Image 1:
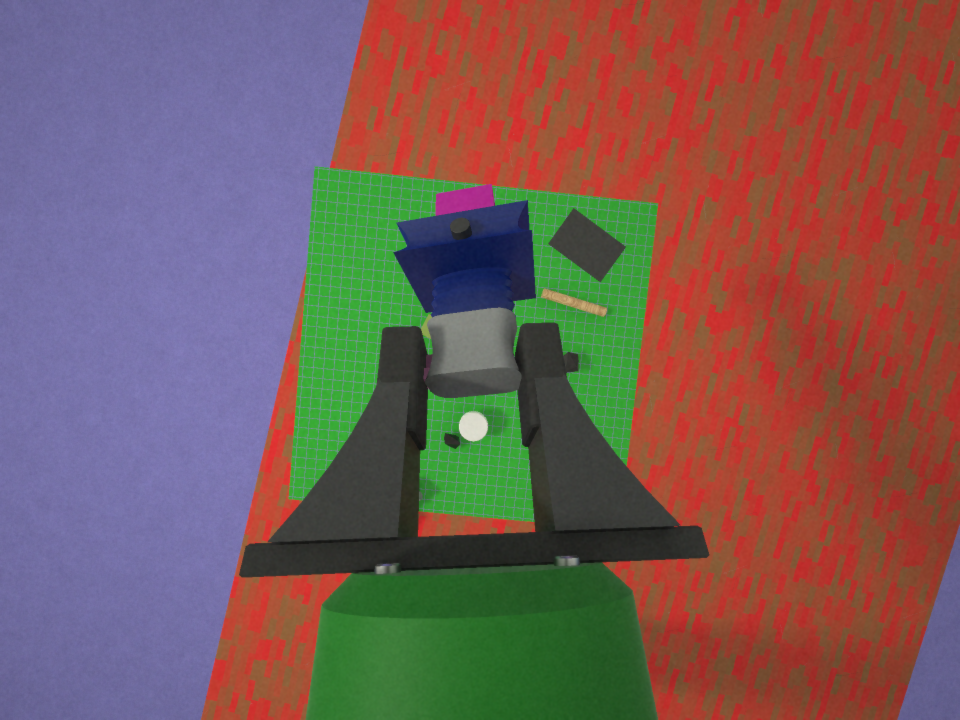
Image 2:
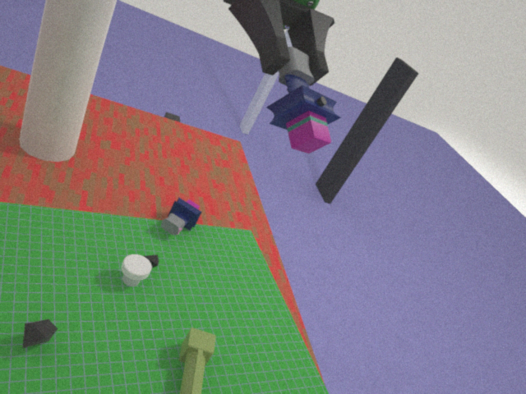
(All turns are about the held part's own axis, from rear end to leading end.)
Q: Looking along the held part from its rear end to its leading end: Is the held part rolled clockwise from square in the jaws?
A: no

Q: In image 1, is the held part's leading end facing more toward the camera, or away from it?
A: away

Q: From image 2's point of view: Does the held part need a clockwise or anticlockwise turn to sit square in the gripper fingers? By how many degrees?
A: anticlockwise, 10.3 degrees
